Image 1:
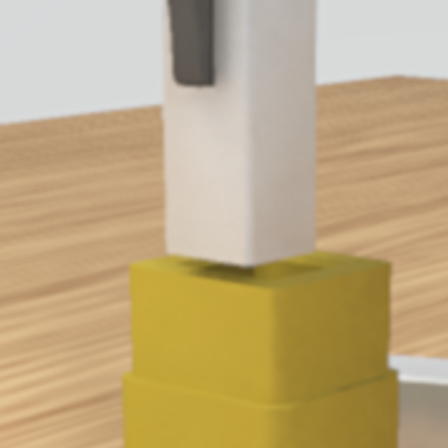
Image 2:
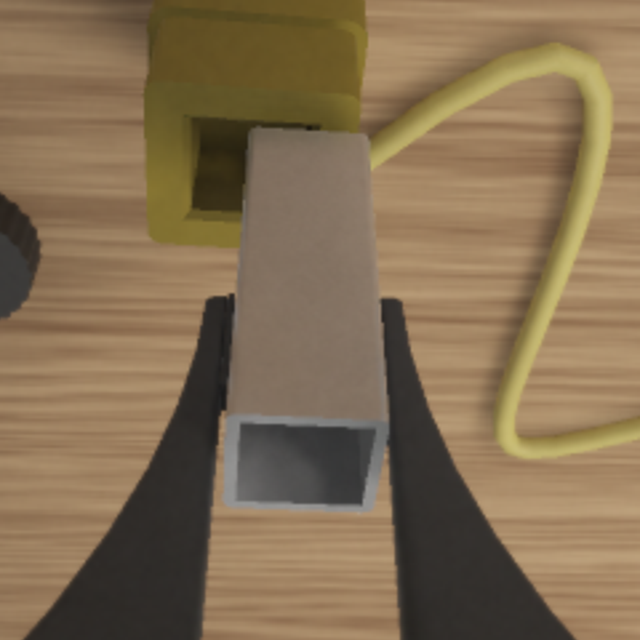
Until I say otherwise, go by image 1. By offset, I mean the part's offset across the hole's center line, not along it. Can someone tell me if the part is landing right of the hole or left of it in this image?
It's landing left of it.

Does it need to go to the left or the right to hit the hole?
right

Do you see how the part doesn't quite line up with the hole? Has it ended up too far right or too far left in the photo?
It's ended up too far left.

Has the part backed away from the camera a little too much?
No

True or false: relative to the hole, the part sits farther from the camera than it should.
False
